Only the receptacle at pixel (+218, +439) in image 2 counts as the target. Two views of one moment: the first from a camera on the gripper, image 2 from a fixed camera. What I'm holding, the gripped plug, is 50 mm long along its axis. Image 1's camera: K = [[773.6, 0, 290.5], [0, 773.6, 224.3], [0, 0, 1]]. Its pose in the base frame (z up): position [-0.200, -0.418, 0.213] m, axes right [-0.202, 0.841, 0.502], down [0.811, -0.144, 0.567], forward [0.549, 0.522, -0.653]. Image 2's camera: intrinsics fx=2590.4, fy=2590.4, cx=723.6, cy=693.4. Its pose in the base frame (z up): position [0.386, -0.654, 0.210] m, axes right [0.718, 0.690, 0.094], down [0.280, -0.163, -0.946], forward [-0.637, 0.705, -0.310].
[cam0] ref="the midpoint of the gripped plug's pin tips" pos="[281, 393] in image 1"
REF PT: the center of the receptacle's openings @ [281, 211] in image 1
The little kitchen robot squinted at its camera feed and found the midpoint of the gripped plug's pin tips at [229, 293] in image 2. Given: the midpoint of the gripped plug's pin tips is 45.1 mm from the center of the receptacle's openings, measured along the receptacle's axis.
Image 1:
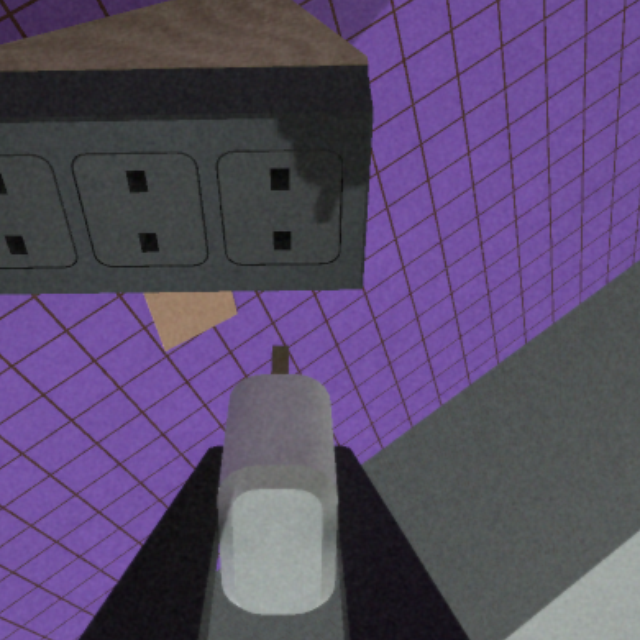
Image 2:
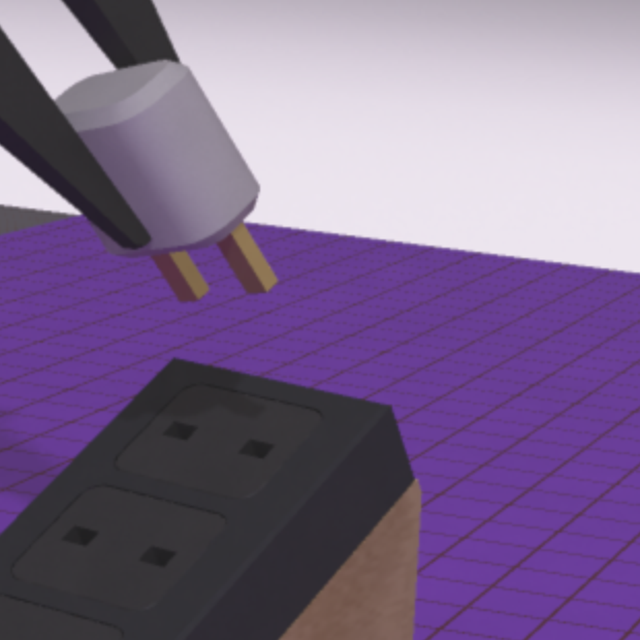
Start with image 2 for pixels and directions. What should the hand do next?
Swing the gripped plug's rear end 11° right and 13° to the near side, pivoting on its tip. Shift the gripped plug 13.4 mm left and 15.2 mm to the far side. Then push it straight in.
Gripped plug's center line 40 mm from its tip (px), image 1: [278, 515]
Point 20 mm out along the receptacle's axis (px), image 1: [280, 262]
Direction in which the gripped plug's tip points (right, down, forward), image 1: [0.00, -0.41, 0.91]
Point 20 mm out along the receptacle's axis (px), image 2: [191, 370]
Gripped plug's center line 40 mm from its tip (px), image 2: [128, 130]
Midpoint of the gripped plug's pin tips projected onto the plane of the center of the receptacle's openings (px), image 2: [288, 457]
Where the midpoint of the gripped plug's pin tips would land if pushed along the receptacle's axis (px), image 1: [282, 264]
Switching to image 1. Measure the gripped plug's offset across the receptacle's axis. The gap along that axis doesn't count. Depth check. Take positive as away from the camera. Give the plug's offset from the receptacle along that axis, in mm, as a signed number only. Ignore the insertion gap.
+20.3
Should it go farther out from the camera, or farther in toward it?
Farther in toward the camera, 20.3 mm.
